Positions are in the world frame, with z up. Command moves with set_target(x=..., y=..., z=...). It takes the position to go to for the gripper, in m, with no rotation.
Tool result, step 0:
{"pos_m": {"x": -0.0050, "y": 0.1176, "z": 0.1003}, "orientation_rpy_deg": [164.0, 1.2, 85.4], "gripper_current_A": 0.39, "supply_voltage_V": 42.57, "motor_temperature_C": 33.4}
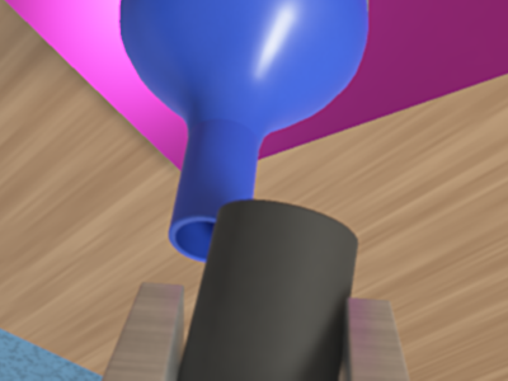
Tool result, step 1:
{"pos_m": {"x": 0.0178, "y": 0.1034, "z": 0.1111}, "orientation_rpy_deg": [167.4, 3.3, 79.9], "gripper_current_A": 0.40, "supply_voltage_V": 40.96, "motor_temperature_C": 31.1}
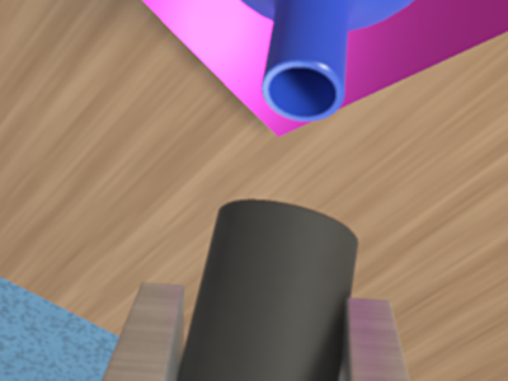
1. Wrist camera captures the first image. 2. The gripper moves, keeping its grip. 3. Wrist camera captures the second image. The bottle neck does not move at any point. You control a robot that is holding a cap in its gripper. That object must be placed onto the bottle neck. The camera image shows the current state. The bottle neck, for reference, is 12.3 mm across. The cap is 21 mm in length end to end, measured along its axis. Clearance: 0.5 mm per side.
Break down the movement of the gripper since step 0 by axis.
{"x": 0.0228, "y": -0.0142, "z": 0.0108}
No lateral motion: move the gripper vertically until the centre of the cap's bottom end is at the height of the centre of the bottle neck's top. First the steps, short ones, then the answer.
Now at {"x": 0.0178, "y": 0.1034, "z": 0.1111}
Move by {"x": 0.0000, "y": 0.0000, "z": -0.0209}
x: 0.0178 + 0.0000 = 0.0178
y: 0.1034 + 0.0000 = 0.1034
z: 0.1111 - 0.0209 = 0.0902
Answer: set_target(x=0.0178, y=0.1034, z=0.0902)
